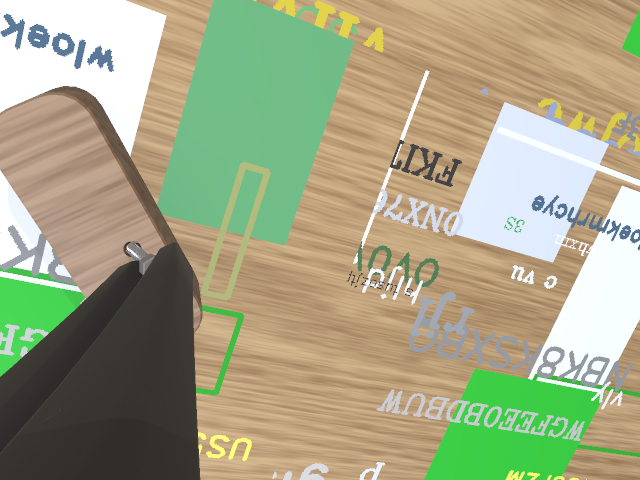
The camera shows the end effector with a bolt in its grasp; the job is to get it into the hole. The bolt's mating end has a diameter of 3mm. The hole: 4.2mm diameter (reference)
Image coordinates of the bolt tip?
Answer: (131, 248)
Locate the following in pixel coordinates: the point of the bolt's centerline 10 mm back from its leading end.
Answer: (144, 259)
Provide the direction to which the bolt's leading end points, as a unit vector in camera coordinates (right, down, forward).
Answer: [-0.55, -0.24, 0.80]
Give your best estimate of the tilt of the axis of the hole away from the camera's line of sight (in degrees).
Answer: 20
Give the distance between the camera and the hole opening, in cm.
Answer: 14.2 cm
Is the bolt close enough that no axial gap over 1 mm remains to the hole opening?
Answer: yes
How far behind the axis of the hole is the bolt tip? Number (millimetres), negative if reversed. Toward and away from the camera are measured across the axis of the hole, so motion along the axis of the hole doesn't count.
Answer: -0.4
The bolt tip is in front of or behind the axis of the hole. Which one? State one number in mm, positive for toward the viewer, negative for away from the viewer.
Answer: 0.4
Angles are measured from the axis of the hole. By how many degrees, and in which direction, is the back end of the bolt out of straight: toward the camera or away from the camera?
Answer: 8°, toward the camera
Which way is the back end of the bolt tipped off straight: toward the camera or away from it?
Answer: The back end is tipped toward the camera.
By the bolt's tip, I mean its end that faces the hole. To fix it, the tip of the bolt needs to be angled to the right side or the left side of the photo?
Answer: It needs to be angled to the right side.
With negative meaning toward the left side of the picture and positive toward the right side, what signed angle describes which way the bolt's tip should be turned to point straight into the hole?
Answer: +17°
